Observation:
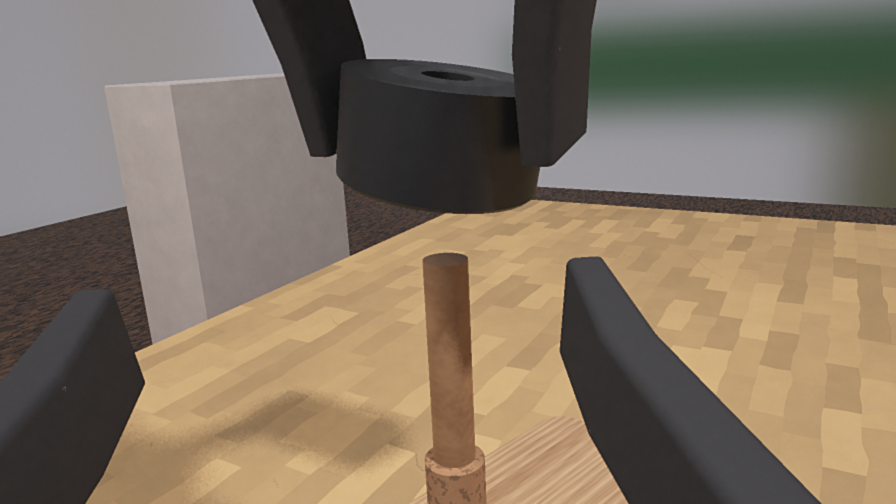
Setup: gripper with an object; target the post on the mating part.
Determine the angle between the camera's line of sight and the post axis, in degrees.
73
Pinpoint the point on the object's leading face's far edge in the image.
[436, 156]
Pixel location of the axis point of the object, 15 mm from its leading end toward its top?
[444, 108]
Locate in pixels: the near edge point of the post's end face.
[445, 266]
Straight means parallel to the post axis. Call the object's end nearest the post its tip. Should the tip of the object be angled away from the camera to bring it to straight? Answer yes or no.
no
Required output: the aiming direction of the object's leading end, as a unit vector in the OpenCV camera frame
[-0.11, 0.92, 0.38]
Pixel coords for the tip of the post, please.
[445, 259]
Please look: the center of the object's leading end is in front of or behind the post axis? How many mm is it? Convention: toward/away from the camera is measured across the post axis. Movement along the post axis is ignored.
1.8 mm behind
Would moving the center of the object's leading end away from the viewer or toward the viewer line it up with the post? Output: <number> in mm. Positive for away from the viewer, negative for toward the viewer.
-1.8
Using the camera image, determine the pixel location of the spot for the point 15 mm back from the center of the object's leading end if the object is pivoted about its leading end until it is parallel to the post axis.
[432, 107]
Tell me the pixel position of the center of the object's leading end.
[436, 181]
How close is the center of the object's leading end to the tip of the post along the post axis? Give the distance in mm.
16.4 mm
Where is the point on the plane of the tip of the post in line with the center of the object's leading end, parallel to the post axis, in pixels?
[440, 256]
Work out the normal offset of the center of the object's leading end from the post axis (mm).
2.1
